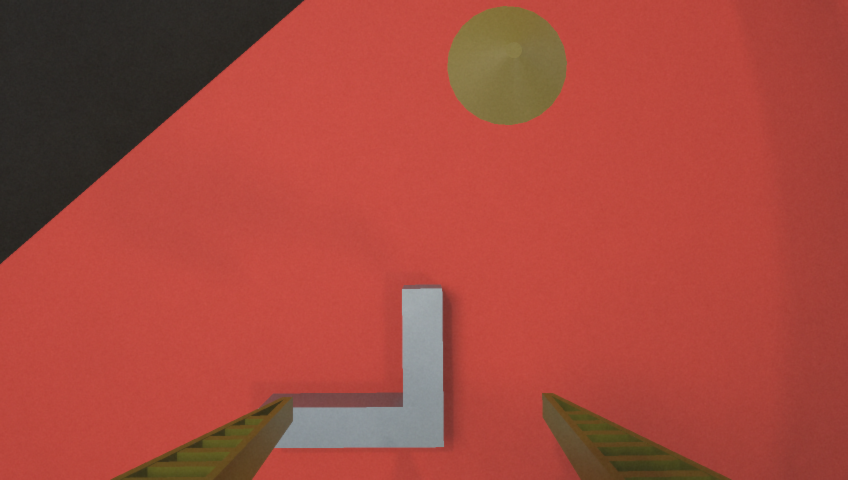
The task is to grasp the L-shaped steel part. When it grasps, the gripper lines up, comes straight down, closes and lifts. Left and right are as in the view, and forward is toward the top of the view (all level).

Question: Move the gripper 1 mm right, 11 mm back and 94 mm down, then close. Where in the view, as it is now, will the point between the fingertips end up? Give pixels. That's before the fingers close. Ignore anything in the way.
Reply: (422, 359)

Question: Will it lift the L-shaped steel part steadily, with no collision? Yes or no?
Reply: Yes
